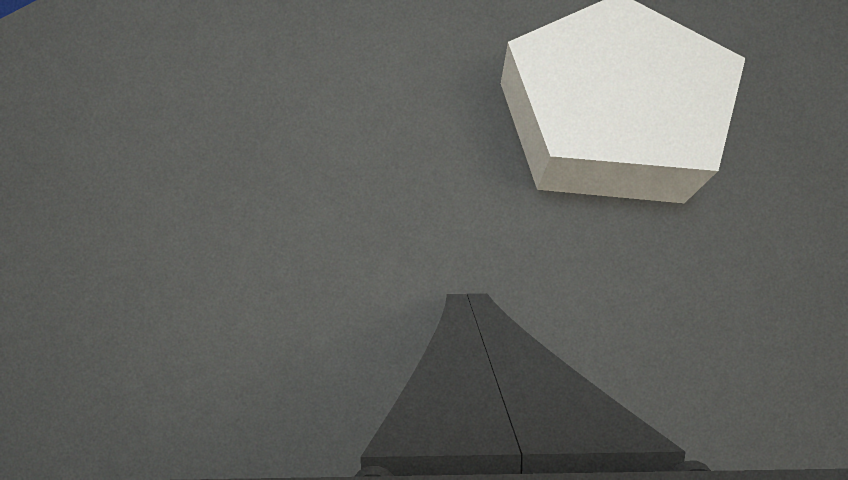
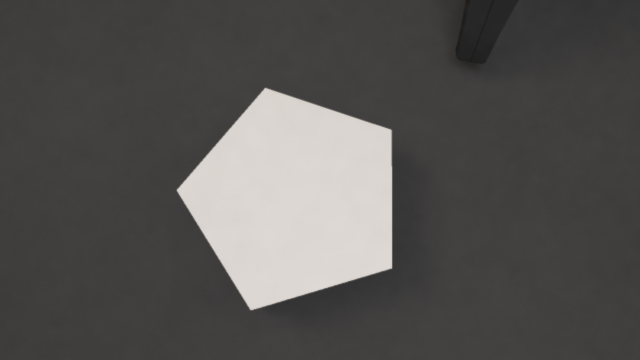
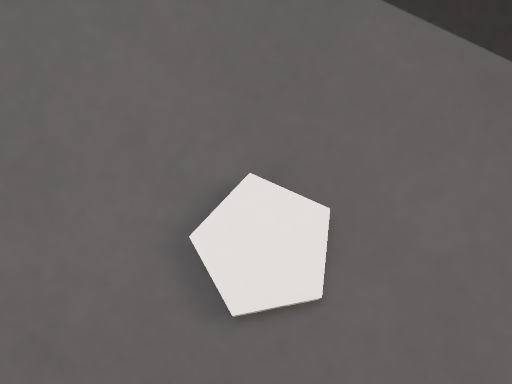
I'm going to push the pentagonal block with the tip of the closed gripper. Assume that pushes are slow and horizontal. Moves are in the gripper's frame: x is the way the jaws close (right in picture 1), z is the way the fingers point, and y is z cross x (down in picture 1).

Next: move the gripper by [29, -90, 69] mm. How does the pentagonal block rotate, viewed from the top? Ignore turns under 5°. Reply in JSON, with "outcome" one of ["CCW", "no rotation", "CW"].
{"outcome": "CW"}
